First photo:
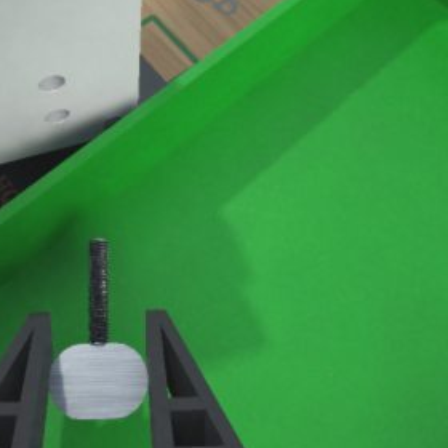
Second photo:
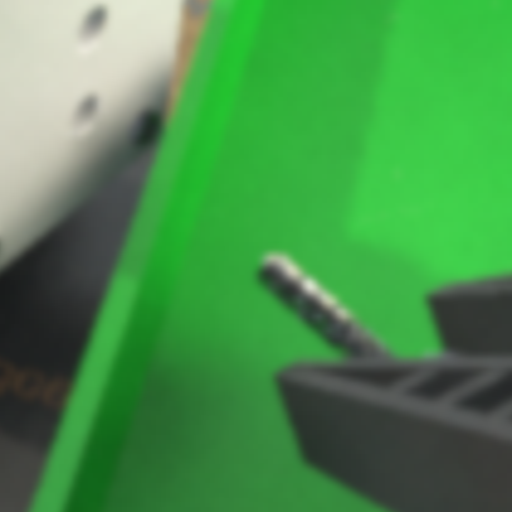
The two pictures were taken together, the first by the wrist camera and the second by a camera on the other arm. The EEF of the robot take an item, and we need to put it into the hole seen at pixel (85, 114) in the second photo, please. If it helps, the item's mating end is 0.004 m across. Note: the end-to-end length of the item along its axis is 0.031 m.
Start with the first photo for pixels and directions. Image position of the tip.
[98, 241]

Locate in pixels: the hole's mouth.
[57, 116]

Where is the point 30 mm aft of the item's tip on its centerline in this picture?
[98, 412]

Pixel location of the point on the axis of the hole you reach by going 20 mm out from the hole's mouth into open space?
[82, 205]

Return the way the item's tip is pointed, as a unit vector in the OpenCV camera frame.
[-0.03, -0.85, 0.53]

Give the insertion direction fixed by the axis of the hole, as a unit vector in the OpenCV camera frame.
[-0.28, -0.82, 0.50]

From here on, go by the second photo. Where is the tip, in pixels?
[268, 268]

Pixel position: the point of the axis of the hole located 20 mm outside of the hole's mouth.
[233, 196]

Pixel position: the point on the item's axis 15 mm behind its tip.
[365, 353]

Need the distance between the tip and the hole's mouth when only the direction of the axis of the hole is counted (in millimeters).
24.7 mm

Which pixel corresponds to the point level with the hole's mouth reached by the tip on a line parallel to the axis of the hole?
[88, 167]

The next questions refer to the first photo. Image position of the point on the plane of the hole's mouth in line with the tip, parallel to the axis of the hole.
[68, 134]

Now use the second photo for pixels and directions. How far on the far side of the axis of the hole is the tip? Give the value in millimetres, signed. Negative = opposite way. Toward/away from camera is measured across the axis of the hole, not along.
7.4

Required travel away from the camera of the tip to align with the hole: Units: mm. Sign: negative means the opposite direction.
-7.4

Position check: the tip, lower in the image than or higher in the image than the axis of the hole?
Lower

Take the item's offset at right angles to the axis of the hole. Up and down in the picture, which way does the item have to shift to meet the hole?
Up

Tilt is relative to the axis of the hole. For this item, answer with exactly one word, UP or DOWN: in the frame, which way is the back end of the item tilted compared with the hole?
DOWN

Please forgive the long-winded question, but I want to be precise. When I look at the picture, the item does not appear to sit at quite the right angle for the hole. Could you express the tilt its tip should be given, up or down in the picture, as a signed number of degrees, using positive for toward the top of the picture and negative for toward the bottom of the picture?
-10°

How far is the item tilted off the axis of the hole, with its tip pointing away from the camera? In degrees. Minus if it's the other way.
11
